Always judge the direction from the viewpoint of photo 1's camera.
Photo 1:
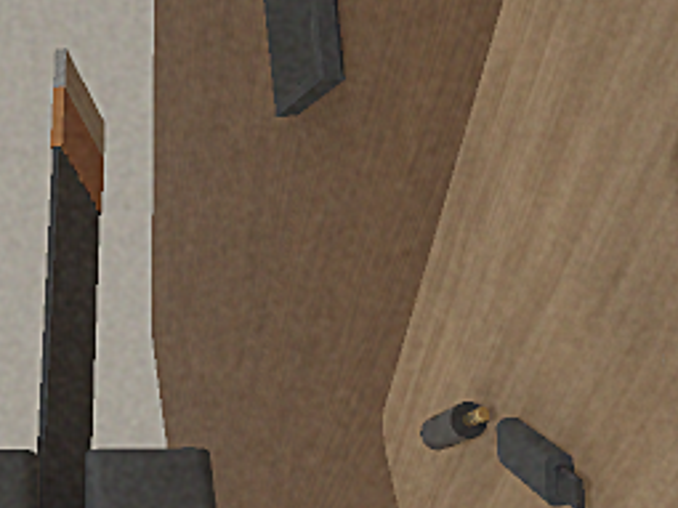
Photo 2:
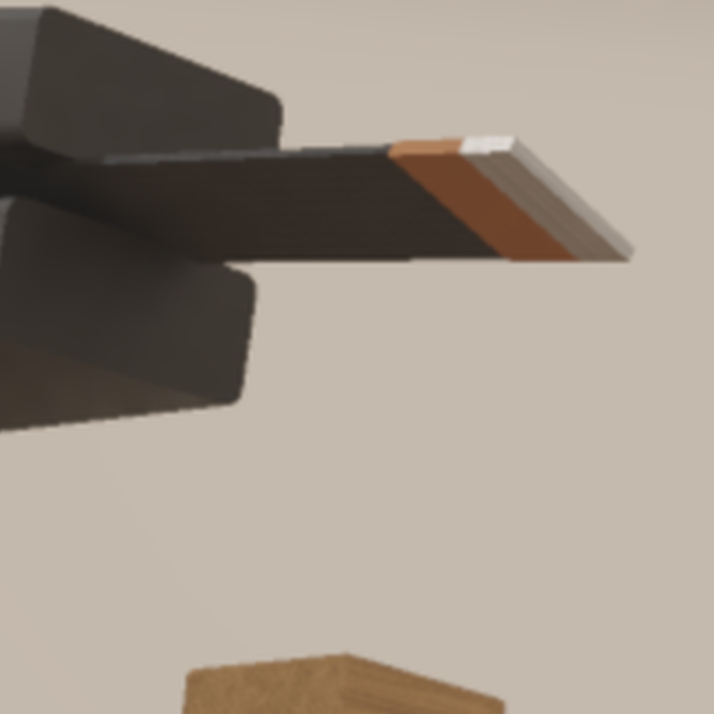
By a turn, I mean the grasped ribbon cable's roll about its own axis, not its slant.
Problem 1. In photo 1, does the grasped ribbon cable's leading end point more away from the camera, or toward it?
away
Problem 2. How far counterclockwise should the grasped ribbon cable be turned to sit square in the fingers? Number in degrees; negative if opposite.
-17
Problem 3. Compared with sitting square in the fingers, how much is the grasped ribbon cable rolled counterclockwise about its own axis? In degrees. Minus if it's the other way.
17
